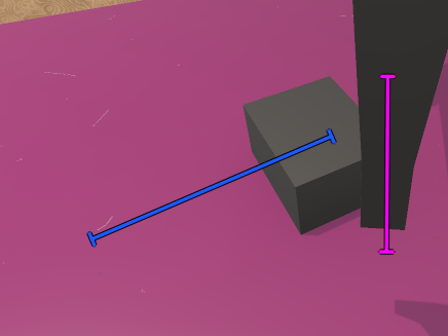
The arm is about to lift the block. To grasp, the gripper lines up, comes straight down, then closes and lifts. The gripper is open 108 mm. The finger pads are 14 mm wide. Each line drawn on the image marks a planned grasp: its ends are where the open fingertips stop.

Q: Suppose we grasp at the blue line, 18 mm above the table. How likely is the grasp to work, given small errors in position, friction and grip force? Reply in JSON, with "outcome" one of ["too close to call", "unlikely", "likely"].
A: {"outcome": "unlikely"}
